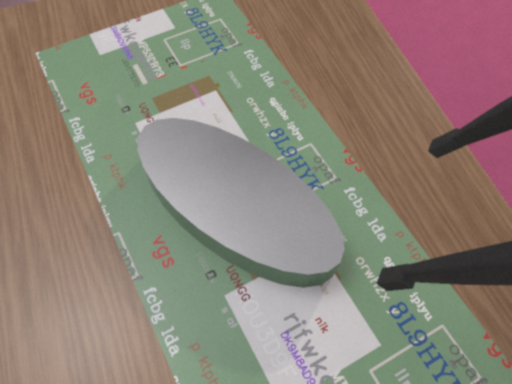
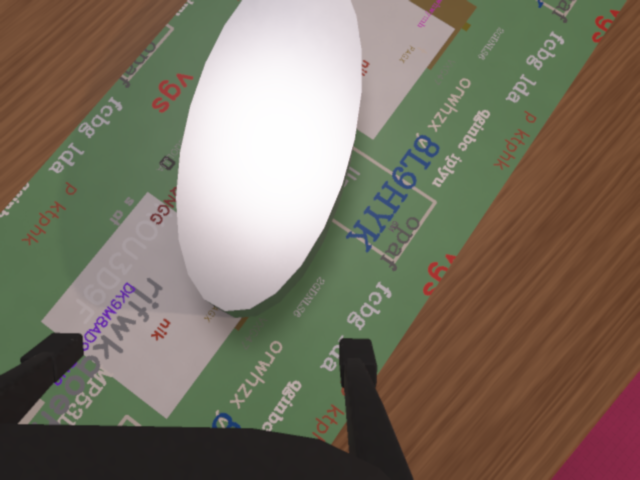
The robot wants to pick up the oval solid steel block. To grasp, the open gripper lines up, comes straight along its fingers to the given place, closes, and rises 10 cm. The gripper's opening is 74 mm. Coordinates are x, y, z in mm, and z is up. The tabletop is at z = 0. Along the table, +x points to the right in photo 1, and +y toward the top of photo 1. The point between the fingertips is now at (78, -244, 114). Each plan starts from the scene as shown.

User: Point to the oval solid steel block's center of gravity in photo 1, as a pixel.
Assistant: (235, 198)

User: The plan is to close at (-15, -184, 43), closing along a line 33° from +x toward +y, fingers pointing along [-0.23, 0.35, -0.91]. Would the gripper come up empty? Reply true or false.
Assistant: true

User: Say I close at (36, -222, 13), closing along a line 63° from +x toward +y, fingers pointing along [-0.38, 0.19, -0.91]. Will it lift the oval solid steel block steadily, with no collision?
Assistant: No.

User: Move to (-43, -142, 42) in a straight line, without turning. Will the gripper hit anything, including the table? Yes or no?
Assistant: No
